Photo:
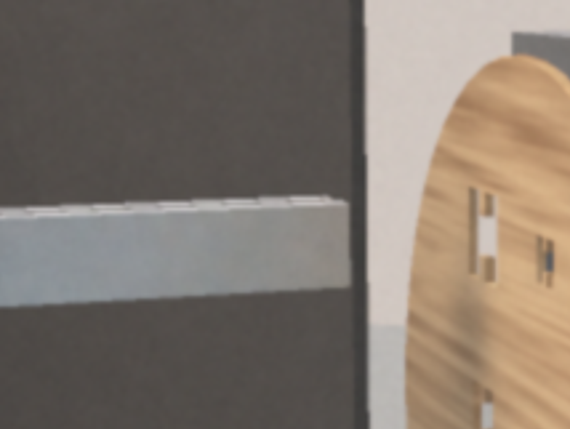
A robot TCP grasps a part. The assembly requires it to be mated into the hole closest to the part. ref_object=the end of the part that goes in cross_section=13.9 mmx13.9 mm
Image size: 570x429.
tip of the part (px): x=337, y=240
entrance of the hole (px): x=482, y=236
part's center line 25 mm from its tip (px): x=190, y=248
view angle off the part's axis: 75°
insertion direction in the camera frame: [0.94, -0.05, 0.33]
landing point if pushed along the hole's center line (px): x=483, y=234
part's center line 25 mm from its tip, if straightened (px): x=189, y=247

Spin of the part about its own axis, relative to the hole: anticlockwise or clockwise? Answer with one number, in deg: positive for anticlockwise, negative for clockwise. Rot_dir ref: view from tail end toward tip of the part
1
